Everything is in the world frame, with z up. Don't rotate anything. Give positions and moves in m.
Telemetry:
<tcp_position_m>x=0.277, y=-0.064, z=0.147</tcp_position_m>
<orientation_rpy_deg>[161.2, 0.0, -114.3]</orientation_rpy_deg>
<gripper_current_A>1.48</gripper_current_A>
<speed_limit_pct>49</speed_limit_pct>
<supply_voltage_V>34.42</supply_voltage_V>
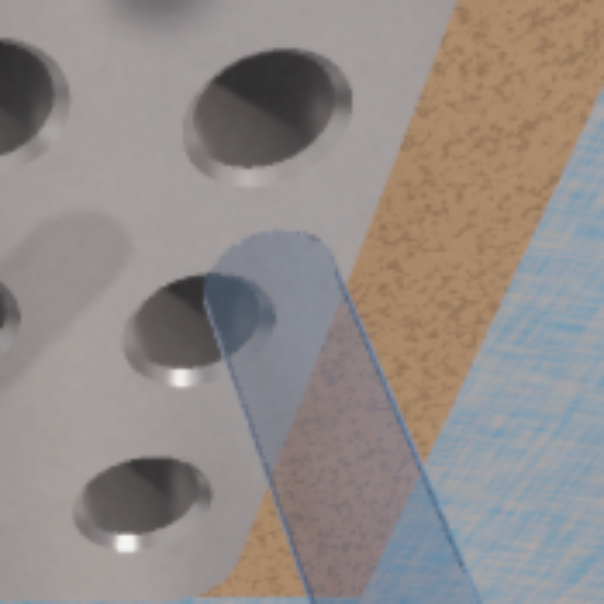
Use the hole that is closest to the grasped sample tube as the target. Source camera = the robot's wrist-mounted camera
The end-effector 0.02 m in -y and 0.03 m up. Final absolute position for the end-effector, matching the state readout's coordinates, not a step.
x=0.277, y=-0.084, z=0.177

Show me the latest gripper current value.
1.48 A

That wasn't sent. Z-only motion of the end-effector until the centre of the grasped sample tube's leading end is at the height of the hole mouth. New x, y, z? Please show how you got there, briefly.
Now at x=0.277, y=-0.064, z=0.147
Move by x=0.000, y=0.000, z=-0.028
x: 0.277 + 0.000 = 0.277
y: -0.064 + 0.000 = -0.064
z: 0.147 - 0.028 = 0.119
Answer: x=0.277, y=-0.064, z=0.119
